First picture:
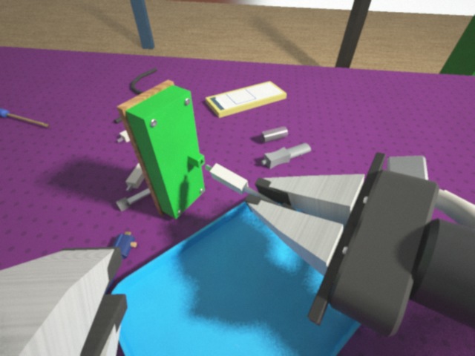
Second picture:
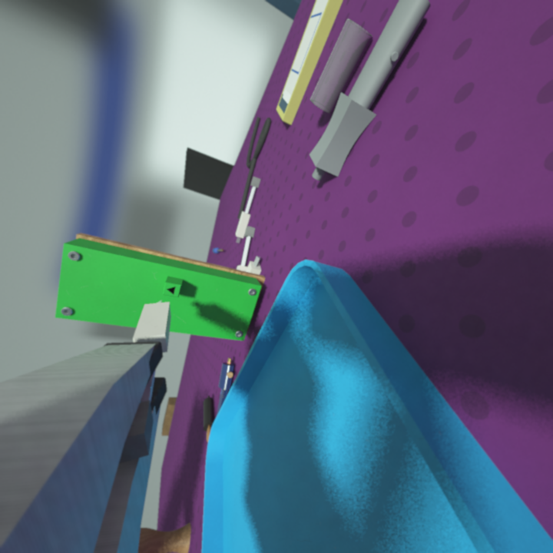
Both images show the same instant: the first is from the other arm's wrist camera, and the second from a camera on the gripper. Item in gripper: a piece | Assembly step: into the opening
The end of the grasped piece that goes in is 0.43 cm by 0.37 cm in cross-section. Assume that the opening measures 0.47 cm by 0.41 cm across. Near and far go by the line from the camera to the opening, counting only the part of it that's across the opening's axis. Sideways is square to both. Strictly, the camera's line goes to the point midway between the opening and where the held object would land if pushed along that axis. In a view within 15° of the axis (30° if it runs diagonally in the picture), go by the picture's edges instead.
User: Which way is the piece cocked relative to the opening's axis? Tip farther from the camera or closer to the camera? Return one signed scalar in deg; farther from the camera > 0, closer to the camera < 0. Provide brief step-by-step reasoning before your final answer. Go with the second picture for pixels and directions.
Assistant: Tip at (159, 303)
50 mm back along its center line: (146, 364)
If it were straight, that would be at (137, 361)
The difference has a component of 1.7 px farther from the camera
At about 2.48 px/mm, that's 1.7 / 2.48 = 0.7 mm
Its tail end leans asin(0.7 / 50) = 1° that way, so its tip points closer to the camera
So: -1
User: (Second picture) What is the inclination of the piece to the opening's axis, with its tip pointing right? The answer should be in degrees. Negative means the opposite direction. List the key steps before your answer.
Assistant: Tip at (159, 303)
50 mm back along its center line: (146, 364)
If it were straight, that would be at (137, 361)
The difference has a component of 9.3 px right
At about 3.08 px/mm, that's 9.3 / 3.08 = 3.0 mm
Its tail end leans asin(3.0 / 50) = 3° that way, so its tip points left
So: -3
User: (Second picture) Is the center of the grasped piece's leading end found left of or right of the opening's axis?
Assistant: Left
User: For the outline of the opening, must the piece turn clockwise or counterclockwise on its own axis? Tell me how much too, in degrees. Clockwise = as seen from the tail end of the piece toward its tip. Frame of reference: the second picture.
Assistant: Hard to tell from this view: probably between 40 degrees clockwise and 5 degrees clockwise. I'd look again from closer, or from another side.
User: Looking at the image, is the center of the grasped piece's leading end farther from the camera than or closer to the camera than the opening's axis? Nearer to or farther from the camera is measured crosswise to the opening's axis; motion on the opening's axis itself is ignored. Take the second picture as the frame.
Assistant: Farther
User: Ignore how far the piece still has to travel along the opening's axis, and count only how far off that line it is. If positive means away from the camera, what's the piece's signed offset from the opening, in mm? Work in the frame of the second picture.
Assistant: +5.3 mm
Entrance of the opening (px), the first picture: (201, 162)
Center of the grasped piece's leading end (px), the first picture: (206, 166)
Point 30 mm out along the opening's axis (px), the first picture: (229, 175)
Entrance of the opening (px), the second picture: (171, 290)
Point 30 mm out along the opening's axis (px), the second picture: (164, 313)
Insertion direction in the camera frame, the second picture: [-0.29, -0.31, 0.91]
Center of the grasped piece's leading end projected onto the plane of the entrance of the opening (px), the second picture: (162, 296)
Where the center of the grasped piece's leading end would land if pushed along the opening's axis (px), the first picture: (197, 161)
